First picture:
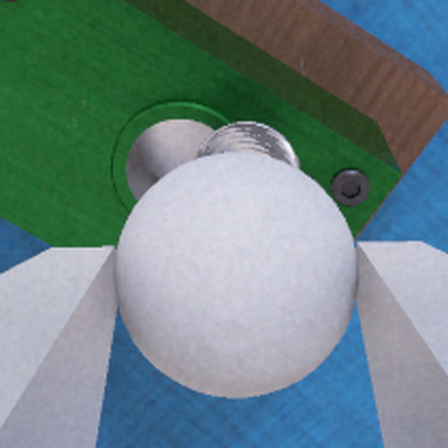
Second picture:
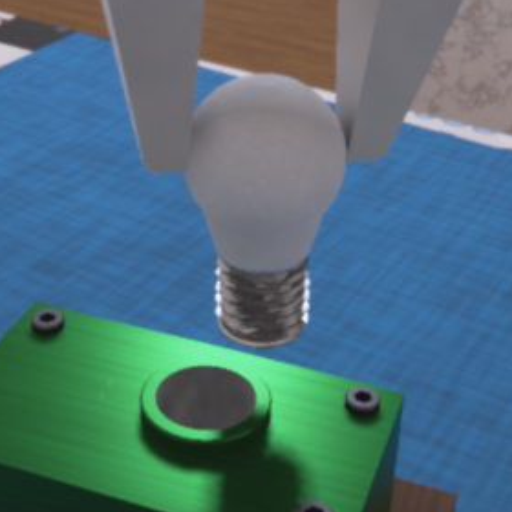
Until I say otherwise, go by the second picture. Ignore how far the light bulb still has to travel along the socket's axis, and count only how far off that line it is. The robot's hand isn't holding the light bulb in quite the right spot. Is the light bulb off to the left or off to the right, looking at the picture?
It's off to the right.
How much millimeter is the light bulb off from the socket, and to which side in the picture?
8.1 mm to the right
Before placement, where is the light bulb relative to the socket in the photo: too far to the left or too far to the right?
It's too far to the right.
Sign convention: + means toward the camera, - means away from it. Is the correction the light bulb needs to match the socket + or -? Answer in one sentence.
The correction is +.
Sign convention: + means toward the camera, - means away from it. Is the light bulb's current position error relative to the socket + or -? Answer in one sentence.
The error is -.
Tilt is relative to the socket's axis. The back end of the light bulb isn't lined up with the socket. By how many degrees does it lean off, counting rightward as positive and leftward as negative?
-2°
